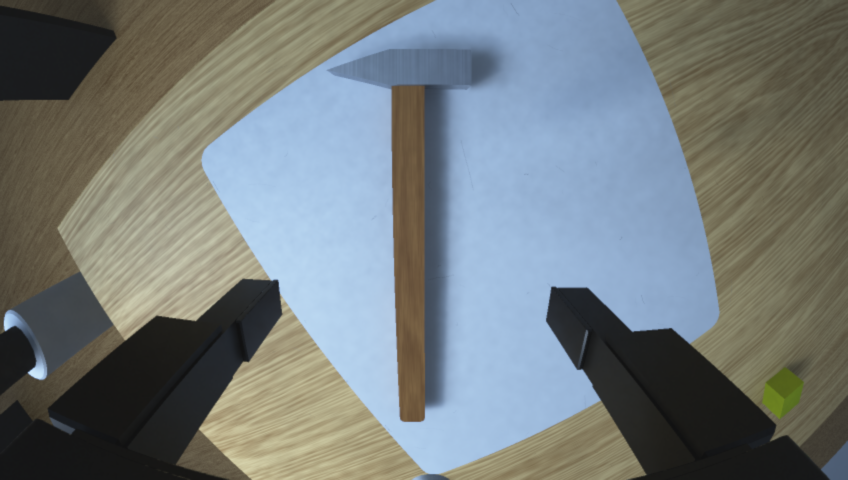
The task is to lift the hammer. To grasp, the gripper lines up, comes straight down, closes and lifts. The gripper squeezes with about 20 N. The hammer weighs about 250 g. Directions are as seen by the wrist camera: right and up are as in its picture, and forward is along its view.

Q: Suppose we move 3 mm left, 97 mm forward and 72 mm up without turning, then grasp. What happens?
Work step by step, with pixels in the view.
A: Open fingertips: (338, 149) and (488, 152)
Their height above the table: 9 mm
Way in: clear.
The fingers overlap it by 6 mm from their tips.
Width at the pads: 18 mm
Once gripped, the pads press on it head-on.
Weight: about 250 g
Center of mass: (412, 103), 27 mm horizontally from the middle of where it's gripped
The pads can hold that.
Answer: It's held firmly, and lifts cleanly.

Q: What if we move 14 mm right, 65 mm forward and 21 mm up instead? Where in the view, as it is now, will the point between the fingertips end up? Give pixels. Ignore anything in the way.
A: (445, 237)

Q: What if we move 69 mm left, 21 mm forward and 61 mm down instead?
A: (257, 427)
